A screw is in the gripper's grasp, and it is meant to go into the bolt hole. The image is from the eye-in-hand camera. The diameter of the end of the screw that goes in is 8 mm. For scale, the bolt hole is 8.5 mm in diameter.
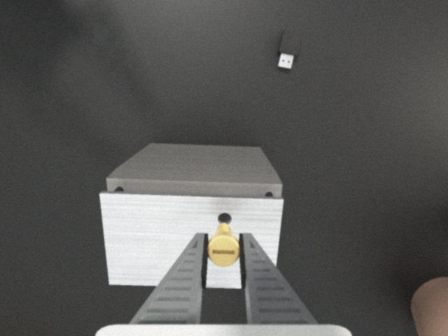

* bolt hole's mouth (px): x=224, y=219
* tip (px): x=223, y=229
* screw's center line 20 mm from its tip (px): x=223, y=242
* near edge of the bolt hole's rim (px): x=224, y=212
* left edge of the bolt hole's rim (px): x=217, y=219
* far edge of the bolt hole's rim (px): x=224, y=225
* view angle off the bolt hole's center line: 29 deg
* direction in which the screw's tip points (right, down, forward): [0.00, -0.10, 1.00]
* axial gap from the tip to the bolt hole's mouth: 11 mm
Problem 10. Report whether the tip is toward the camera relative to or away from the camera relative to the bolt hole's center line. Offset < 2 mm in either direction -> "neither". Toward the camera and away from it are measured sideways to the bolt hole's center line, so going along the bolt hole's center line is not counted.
neither
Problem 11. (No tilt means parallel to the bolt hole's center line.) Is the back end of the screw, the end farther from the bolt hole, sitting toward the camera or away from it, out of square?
Toward the camera
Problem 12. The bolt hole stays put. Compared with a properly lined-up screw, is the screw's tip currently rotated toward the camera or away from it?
The tip is rotated 13° away from the camera.
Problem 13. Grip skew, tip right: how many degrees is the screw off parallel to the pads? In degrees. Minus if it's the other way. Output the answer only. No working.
0
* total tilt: 13 deg
